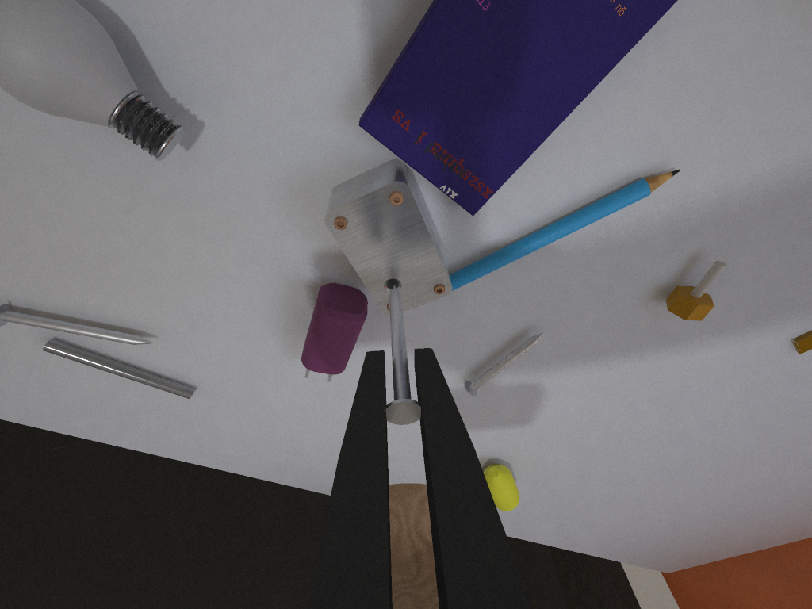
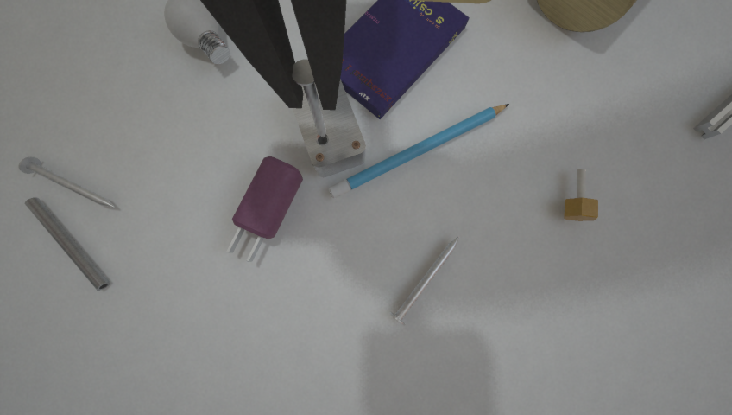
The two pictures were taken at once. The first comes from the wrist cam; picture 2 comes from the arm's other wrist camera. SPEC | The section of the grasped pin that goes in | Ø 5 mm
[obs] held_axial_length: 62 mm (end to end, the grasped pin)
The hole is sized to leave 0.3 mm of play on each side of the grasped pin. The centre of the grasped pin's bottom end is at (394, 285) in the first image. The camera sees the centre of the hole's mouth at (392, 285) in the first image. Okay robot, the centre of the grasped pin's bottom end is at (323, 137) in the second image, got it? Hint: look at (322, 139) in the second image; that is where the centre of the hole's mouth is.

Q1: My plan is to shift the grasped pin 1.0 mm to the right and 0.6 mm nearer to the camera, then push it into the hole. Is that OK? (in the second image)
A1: Not yet. That move goes the wrong way. Move the grasped pin 1.0 mm to the left and 0.6 mm nearer to the camera. Then push it straight in.
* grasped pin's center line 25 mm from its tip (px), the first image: (397, 325)
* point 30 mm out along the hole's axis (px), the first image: (395, 336)
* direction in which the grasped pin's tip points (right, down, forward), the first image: [-0.07, -0.63, 0.77]
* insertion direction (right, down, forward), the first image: [-0.07, -0.66, 0.75]
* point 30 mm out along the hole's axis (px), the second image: (314, 116)
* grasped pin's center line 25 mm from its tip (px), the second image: (317, 116)
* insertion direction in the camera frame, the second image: [-0.01, 0.17, 0.99]
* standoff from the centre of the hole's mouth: 1.3 mm
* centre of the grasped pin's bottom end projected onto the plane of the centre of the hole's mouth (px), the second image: (323, 138)
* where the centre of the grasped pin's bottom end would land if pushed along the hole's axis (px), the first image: (394, 283)
